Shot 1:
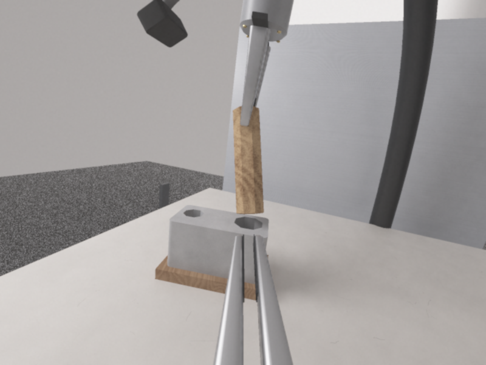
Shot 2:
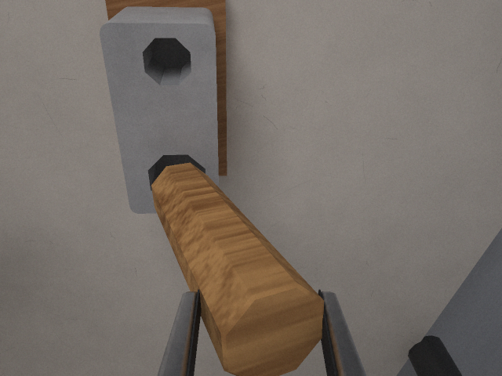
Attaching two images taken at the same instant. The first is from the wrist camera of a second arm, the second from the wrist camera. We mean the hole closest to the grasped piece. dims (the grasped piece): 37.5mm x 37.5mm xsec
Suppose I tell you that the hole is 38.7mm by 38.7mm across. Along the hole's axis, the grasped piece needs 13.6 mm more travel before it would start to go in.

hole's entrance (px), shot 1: (248, 222)
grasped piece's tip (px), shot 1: (250, 212)
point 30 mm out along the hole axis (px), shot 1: (251, 202)
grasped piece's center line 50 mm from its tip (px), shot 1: (249, 177)
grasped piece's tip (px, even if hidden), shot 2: (181, 190)
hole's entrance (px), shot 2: (177, 179)
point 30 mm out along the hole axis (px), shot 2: (175, 204)
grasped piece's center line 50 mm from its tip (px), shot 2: (200, 220)
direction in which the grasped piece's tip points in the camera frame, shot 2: [-0.38, -0.33, 0.87]
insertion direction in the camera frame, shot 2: [-0.11, -0.53, 0.84]
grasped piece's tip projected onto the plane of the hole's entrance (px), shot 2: (182, 180)
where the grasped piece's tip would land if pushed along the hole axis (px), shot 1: (249, 221)
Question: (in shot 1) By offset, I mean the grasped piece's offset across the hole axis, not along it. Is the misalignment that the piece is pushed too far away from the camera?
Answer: Yes
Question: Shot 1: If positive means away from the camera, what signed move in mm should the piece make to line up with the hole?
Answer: -2.9 mm
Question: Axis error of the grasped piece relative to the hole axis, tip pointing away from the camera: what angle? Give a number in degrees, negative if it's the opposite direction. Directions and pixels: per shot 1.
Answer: -16.8
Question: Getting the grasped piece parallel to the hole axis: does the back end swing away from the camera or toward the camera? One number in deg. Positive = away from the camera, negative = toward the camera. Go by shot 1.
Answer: -16.8
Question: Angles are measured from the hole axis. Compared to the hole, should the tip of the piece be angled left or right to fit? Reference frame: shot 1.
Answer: Left.
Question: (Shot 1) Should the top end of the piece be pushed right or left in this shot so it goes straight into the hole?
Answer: Right.
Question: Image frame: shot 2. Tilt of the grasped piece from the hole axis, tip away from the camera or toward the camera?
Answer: away
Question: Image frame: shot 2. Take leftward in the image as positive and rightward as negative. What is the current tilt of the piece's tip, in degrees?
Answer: 13.9°
